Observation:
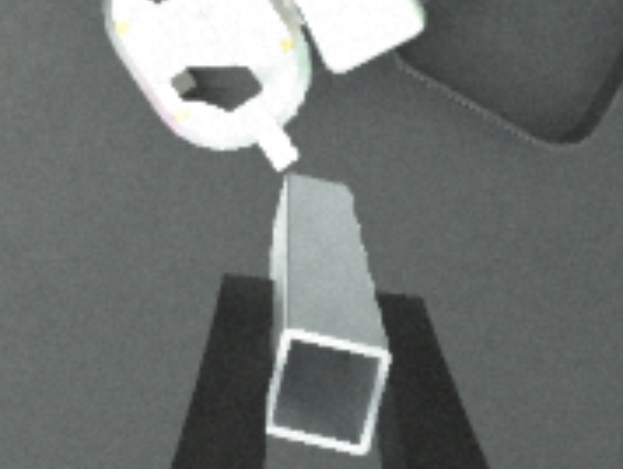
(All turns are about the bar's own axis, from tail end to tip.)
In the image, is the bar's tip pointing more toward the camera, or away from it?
Away
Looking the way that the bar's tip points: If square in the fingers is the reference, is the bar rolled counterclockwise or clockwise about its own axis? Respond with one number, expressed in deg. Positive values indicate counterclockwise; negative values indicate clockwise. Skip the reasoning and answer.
-6
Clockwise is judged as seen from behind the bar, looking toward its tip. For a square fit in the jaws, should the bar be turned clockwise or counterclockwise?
Counterclockwise
